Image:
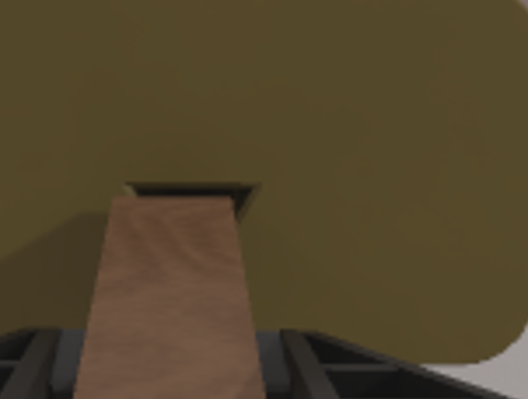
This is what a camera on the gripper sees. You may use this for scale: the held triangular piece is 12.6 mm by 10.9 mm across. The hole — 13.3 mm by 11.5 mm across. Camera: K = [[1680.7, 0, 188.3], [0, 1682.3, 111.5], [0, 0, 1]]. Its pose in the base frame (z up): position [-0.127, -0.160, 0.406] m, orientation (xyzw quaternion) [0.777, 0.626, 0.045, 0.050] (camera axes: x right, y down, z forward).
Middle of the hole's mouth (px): (191, 223)
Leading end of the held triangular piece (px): (171, 230)
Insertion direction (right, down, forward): [-0.01, -0.13, 0.99]
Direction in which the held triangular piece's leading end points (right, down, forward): [-0.01, -0.14, 0.99]
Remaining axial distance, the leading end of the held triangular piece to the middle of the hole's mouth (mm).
Hard to tell from nearly end-on: roughly 0 to 18 mm. A look from the side would help.
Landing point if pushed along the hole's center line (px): (171, 226)
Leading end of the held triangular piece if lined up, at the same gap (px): (192, 228)
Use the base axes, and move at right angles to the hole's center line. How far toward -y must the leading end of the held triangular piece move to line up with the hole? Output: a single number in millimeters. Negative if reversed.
-2
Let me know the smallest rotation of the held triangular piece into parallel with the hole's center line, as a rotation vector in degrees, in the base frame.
[0, 0, 0]
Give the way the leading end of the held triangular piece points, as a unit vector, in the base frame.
[0.00, 0.00, -1.00]
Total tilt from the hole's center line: 0°
